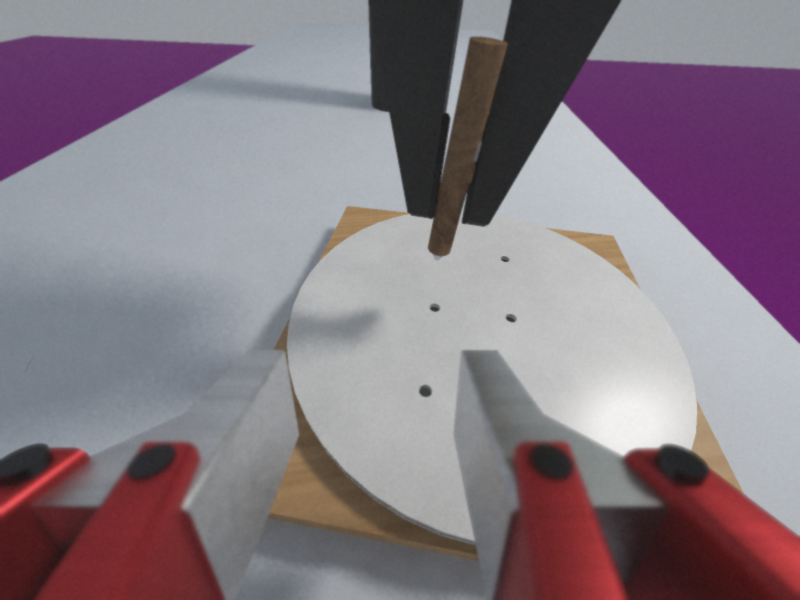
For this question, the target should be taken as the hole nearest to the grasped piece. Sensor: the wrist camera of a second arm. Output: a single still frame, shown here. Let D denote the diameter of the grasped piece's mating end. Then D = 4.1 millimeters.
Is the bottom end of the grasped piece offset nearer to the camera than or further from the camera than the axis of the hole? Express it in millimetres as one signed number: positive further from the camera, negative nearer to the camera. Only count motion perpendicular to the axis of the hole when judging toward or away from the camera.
3
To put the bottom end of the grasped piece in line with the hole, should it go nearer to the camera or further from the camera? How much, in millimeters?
3 mm nearer
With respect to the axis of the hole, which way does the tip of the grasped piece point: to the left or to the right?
left
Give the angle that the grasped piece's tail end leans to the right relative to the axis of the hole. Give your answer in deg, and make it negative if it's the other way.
3.8
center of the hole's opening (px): (434, 307)
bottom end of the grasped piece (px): (436, 258)
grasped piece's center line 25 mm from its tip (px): (451, 198)
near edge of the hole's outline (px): (434, 311)
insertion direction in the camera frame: [-0.03, 0.67, 0.74]
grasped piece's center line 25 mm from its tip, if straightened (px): (445, 197)
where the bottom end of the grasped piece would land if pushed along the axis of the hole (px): (430, 301)
